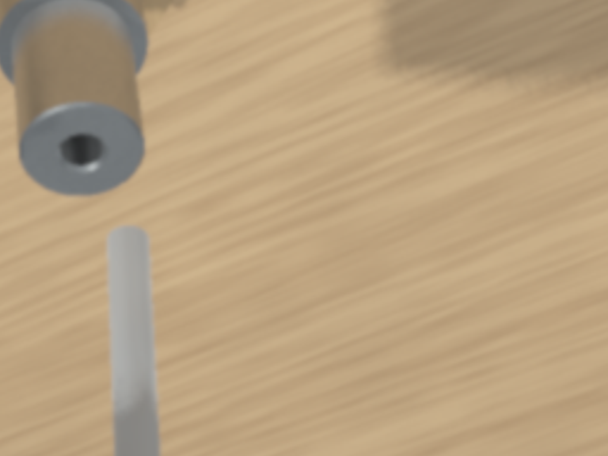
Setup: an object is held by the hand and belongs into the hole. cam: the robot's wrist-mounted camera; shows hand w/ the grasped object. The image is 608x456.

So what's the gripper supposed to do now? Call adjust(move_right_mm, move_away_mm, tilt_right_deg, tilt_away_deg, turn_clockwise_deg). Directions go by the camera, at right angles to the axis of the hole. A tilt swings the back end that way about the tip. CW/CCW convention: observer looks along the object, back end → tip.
adjust(-4.1, 5.9, 3, 0, 0)
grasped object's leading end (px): (128, 240)
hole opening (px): (82, 153)
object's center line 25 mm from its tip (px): (136, 424)
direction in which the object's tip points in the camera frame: [-0.06, -0.84, 0.54]
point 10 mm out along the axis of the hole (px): (88, 215)
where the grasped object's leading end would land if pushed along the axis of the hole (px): (113, 111)
